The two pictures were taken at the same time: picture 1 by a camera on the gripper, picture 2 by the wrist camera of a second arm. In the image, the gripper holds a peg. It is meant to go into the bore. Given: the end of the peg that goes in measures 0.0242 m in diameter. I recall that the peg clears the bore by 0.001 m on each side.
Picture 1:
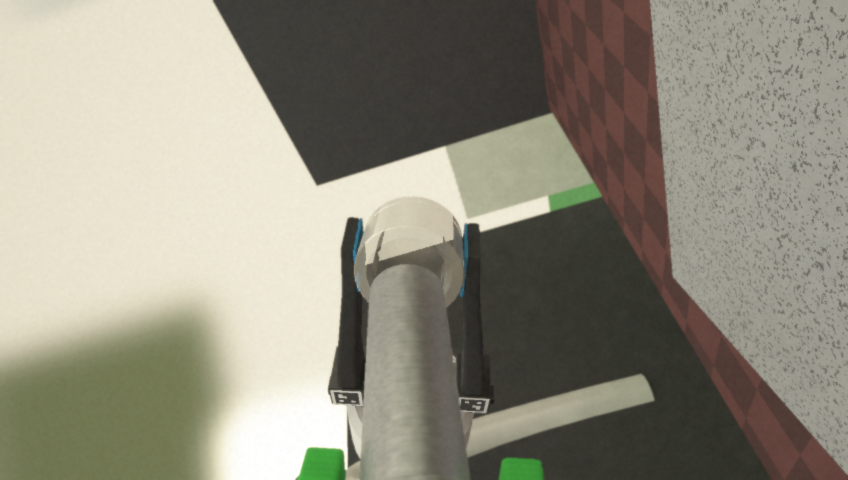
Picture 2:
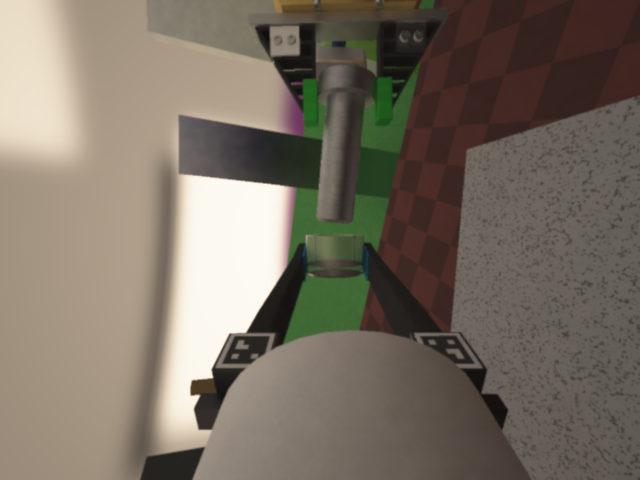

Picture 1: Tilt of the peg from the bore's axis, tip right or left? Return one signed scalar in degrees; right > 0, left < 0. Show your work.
Tip at [406, 290]
50 mm back along its center line: [412, 417]
If it were straight, that would be at [391, 408]
The difference has a component of 21.3 px right
At about 4.09 px/mm, that's 21.3 / 4.09 = 5.2 mm
Its back end leans asin(5.2 / 50) = 6° that way, so its tip points left
Answer: -6
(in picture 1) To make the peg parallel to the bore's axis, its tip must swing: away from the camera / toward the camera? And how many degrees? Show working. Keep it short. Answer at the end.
Tip at [406, 290]
50 mm back along its center line: [412, 417]
If it were straight, that would be at [391, 408]
The difference has a component of 8.1 px away from the camera
At about 2.9 px/mm, that's 8.1 / 2.9 = 2.8 mm
Its back end leans asin(2.8 / 50) = 3° that way, so its tip points toward the camera
Answer: away, 3°
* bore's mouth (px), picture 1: [408, 275]
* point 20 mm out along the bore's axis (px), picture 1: [404, 310]
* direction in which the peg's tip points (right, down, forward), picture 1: [-0.06, -0.54, 0.84]
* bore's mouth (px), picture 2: [334, 235]
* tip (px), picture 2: [334, 221]
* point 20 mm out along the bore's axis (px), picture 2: [334, 204]
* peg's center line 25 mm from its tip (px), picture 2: [338, 183]
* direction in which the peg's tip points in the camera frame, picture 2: [-0.09, 0.99, 0.12]
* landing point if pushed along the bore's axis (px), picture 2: [334, 235]
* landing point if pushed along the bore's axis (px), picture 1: [408, 276]
